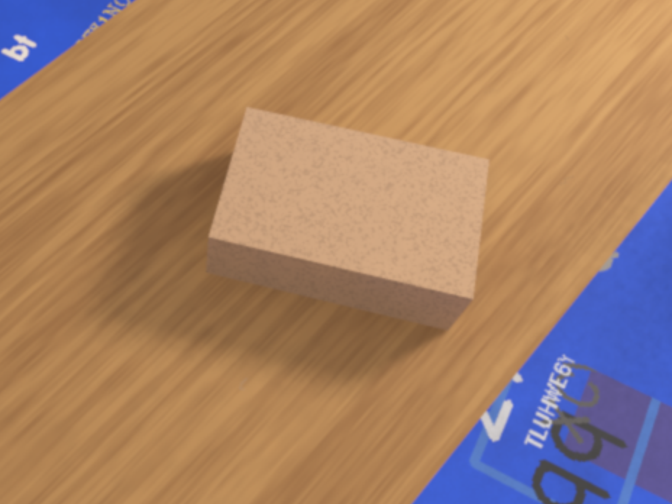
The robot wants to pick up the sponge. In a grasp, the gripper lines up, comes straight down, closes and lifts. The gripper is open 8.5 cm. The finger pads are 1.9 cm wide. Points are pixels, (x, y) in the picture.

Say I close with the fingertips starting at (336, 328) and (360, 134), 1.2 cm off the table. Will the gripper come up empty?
No
